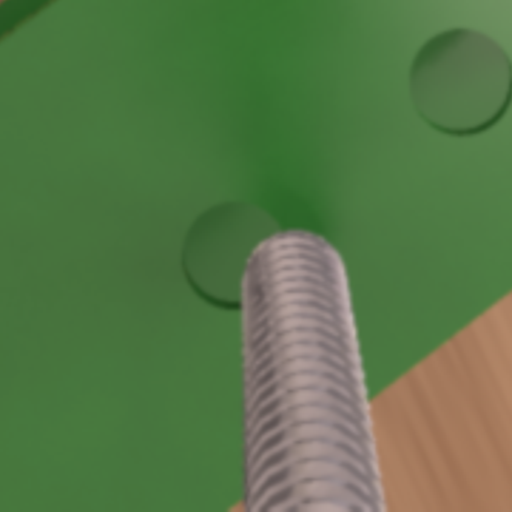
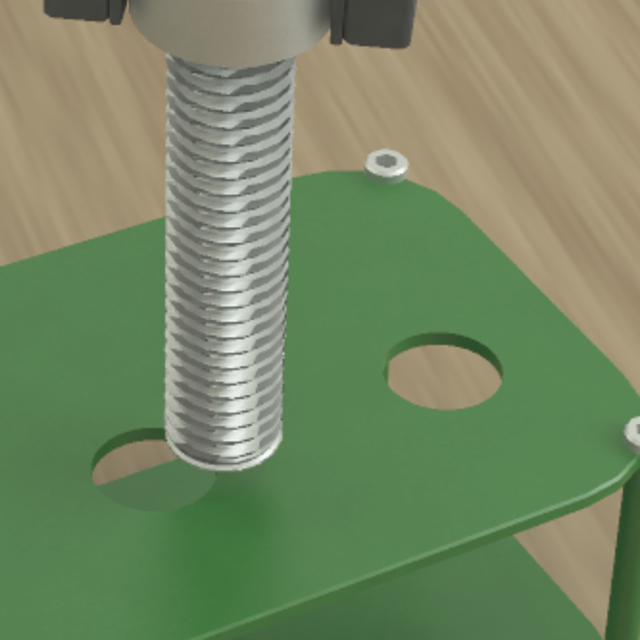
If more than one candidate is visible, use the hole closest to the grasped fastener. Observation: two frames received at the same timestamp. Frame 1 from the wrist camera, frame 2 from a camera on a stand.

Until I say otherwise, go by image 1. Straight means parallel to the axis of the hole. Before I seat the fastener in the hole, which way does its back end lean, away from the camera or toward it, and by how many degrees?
Away from the camera, by 2 degrees.

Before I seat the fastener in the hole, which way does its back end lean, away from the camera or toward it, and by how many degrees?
Away from the camera, by 2 degrees.

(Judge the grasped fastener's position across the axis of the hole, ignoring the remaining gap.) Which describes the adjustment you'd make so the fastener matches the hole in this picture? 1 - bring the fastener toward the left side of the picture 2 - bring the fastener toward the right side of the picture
1

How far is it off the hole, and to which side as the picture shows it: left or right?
9.1 mm to the right
